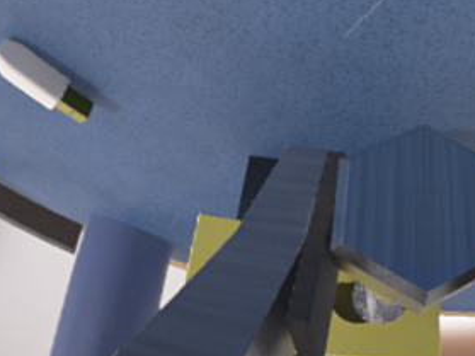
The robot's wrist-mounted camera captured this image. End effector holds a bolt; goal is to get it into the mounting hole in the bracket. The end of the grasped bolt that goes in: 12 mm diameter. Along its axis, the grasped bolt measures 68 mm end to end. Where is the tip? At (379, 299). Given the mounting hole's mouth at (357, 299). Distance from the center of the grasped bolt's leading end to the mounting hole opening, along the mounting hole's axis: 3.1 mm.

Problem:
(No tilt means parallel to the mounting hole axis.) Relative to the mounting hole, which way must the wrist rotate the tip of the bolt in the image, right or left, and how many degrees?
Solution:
Right, 4 degrees
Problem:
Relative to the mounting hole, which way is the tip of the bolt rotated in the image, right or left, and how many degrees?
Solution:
Left, 4 degrees
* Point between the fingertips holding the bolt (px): (419, 181)
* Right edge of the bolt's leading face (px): (405, 300)
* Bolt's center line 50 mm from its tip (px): (406, 248)
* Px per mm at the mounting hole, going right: 4.5
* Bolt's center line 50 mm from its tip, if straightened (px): (379, 246)
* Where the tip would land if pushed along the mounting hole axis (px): (379, 301)
